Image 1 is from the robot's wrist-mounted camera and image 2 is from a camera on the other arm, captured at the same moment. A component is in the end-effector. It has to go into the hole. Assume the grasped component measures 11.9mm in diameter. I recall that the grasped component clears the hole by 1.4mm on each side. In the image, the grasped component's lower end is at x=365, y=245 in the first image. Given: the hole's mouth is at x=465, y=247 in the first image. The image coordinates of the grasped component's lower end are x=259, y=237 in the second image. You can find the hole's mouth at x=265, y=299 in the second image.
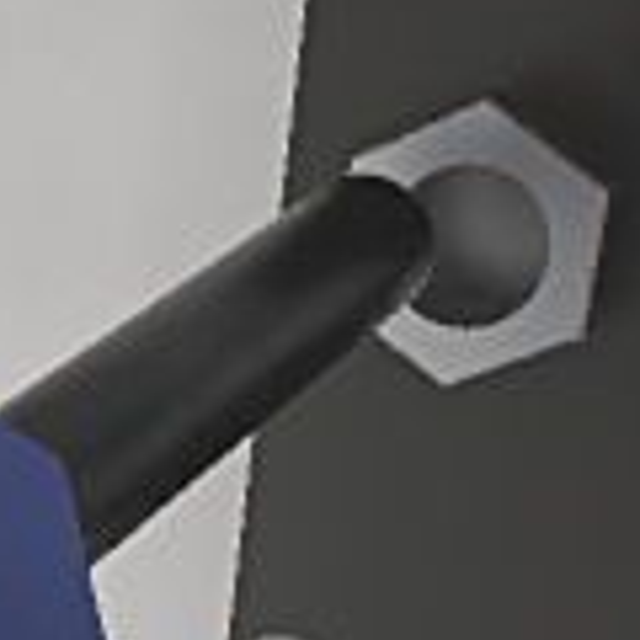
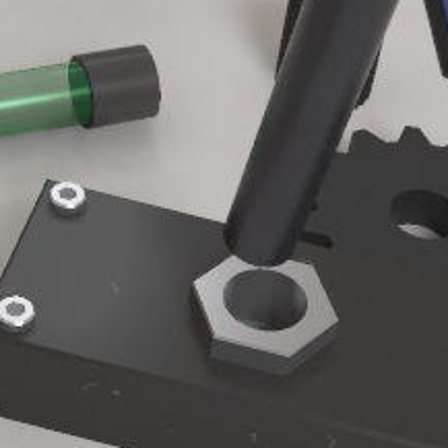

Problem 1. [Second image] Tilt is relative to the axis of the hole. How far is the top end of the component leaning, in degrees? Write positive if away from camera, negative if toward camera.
-6°
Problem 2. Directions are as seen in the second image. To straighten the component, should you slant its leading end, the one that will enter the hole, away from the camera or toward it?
toward
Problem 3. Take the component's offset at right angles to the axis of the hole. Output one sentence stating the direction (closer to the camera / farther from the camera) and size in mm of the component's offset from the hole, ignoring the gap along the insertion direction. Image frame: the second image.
The component is 4.4 mm closer to the camera.
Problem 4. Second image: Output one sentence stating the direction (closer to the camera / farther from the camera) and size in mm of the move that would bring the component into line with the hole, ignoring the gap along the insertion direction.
Move it 4.4 mm farther from the camera.
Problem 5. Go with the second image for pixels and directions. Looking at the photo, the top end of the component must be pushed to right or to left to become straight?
left
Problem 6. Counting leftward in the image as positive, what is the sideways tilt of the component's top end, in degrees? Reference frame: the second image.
-7°
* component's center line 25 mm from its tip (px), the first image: x=242, y=338
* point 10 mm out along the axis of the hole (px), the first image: x=439, y=267
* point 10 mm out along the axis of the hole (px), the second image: x=273, y=257
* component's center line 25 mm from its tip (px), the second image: x=300, y=132
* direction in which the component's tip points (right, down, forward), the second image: [-0.23, 0.56, 0.80]
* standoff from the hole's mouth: 17.9 mm
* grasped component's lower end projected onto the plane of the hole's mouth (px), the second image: x=244, y=314
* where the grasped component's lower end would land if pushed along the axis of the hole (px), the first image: x=418, y=212
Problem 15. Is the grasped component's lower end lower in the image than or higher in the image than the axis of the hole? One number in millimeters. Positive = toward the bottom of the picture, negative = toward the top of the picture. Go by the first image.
-2.8
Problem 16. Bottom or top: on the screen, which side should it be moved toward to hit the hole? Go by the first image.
bottom
